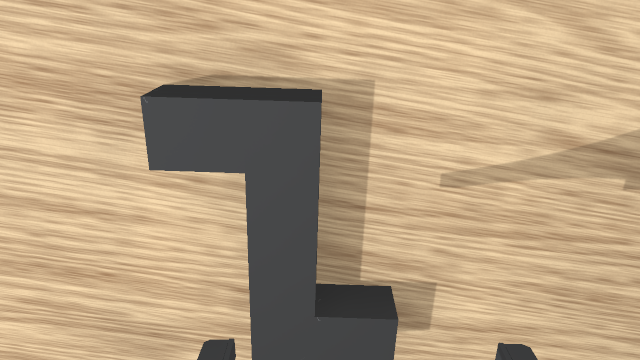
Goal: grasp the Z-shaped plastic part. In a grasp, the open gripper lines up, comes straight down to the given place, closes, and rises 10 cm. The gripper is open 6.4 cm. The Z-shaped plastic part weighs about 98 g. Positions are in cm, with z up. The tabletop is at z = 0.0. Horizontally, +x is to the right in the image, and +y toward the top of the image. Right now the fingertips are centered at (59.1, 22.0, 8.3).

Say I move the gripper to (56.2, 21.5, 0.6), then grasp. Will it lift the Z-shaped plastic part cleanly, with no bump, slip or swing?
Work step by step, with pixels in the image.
Open fingertips: (202, 219) and (357, 221)
Their height above the table: 0.6 cm
Way in: clear.
The fingers overlap it by 1.7 cm from their tips.
Width at the pads: 2.6 cm
Once gripped, the pads press on it head-on.
Weight: about 98 g
Center of mass: (284, 235), 0.4 cm horizontally from the middle of where it's gripped
The pads can hold that.
Answer: Yes

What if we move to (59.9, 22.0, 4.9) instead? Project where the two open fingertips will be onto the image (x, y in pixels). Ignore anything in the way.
(282, 269) and (484, 272)

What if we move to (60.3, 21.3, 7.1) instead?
(289, 336) and (521, 340)
